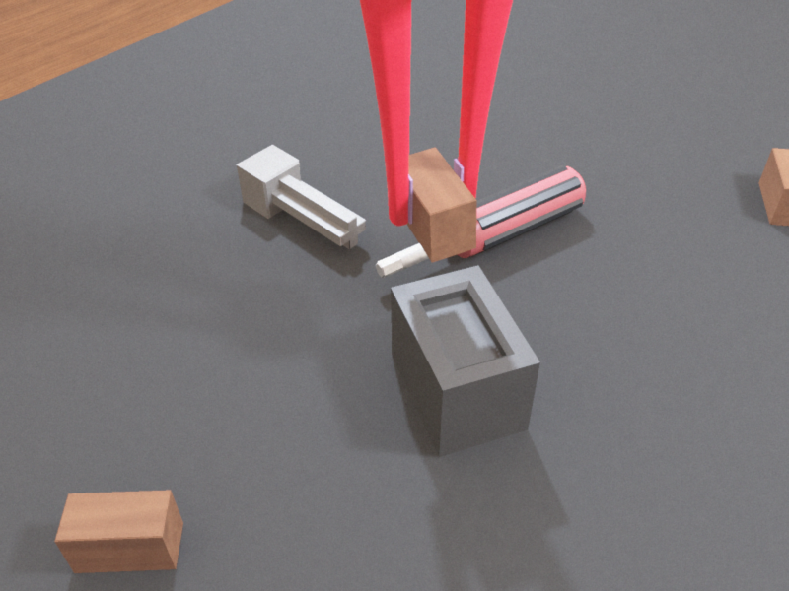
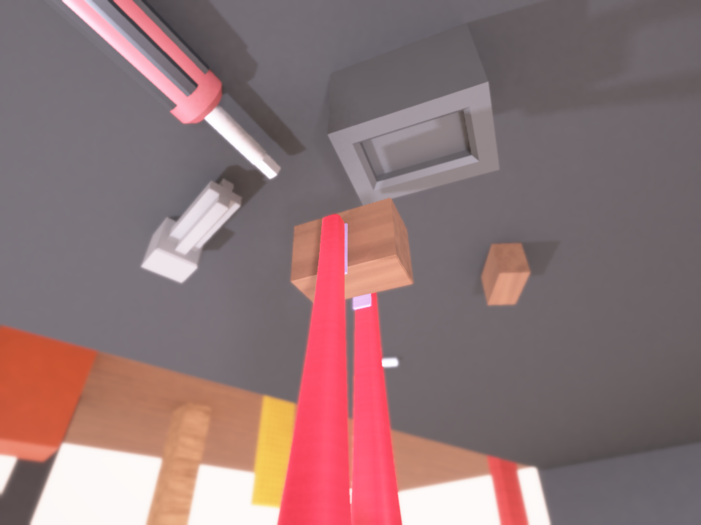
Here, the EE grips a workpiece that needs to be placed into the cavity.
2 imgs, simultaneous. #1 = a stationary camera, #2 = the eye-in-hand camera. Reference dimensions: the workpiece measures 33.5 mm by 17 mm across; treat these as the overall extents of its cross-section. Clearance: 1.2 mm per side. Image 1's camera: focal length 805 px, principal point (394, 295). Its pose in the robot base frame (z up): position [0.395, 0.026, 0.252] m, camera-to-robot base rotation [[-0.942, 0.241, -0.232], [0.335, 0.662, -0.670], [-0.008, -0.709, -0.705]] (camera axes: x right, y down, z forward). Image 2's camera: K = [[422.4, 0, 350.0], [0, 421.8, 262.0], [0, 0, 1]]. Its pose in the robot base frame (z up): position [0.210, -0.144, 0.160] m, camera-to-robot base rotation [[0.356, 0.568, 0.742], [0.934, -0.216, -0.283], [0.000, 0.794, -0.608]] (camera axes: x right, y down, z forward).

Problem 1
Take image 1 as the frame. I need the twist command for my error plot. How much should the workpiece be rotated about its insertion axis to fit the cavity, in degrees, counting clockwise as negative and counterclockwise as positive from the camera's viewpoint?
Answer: -2.4°

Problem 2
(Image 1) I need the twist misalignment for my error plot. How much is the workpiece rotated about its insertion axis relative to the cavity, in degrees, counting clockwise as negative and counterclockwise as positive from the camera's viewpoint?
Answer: 2.4°

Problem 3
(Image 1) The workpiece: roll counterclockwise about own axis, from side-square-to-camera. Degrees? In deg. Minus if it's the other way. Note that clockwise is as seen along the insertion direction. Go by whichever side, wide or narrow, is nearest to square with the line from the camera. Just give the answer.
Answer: 22.6

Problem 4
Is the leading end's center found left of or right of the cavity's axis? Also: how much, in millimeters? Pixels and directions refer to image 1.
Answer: 12 mm left

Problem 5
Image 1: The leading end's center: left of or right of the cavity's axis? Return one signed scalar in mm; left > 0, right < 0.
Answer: 12

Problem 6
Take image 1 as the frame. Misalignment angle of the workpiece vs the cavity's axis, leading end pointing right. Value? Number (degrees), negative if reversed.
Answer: 3.1

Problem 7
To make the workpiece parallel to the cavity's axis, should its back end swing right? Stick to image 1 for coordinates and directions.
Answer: Yes

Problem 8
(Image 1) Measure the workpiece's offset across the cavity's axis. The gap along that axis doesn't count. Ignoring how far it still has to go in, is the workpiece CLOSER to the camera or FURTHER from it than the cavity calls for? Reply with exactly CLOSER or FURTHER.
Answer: FURTHER

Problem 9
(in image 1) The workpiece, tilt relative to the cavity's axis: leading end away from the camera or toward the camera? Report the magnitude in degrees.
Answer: 1.3° away
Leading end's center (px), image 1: (434, 227)
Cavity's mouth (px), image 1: (462, 323)
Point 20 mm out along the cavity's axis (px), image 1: (465, 283)
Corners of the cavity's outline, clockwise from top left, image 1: (419, 297), (467, 284), (507, 351), (456, 365)
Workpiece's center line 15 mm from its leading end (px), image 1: (433, 195)
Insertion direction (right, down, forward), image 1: [0.01, 0.71, 0.70]
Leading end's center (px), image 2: (351, 226)
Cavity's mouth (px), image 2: (417, 152)
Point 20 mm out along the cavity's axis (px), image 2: (422, 192)
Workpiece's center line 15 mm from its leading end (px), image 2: (352, 264)
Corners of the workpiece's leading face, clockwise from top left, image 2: (294, 225), (390, 196), (406, 228), (317, 252)
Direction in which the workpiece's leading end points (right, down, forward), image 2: [-0.02, -0.83, 0.56]
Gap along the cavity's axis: 26 mm
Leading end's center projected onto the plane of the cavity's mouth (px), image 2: (351, 175)
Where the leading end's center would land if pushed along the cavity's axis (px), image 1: (432, 279)
